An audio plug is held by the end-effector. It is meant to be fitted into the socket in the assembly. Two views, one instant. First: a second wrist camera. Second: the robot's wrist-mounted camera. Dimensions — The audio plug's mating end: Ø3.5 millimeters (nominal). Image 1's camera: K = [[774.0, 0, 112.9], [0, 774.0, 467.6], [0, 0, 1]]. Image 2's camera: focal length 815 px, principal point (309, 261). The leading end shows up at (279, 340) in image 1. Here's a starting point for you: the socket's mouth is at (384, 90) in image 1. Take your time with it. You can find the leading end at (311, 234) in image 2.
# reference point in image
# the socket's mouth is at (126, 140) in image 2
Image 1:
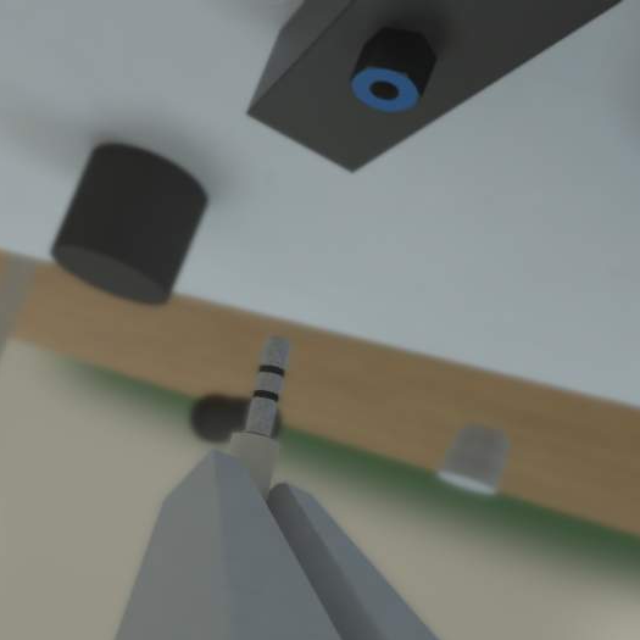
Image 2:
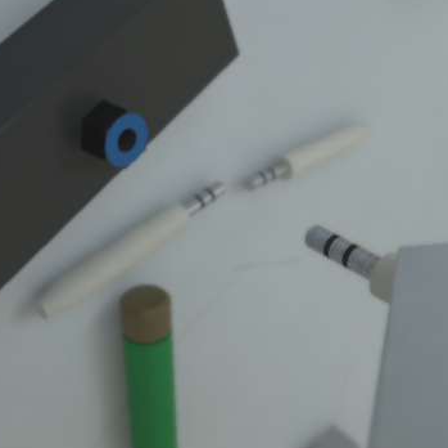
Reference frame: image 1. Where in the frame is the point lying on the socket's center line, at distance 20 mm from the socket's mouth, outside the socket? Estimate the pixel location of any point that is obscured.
(331, 222)

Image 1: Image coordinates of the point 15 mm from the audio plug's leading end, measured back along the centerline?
(254, 446)

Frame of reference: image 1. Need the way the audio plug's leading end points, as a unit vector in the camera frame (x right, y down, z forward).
[0.25, -0.96, 0.13]

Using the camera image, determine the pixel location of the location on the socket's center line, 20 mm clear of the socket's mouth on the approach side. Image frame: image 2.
(217, 182)

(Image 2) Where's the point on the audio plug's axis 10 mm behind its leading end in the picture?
(363, 262)

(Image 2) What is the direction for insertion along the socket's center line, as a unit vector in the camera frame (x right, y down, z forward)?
[-0.79, -0.39, 0.47]

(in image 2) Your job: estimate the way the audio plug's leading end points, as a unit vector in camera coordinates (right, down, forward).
[-0.70, -0.39, 0.60]

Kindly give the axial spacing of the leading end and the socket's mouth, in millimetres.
38.2 mm

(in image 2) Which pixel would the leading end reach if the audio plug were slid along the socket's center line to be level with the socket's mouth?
(125, 147)

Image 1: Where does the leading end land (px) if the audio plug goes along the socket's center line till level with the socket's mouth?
(381, 84)

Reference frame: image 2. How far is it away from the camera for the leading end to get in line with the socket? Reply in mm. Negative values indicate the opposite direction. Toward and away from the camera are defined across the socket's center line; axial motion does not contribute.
-0.5

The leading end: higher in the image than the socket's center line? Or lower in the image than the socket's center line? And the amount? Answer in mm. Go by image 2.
Lower, 1.2 mm

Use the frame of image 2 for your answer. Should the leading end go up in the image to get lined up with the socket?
Yes

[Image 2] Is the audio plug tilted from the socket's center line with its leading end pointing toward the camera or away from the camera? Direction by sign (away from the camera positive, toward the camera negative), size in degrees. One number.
+8.8
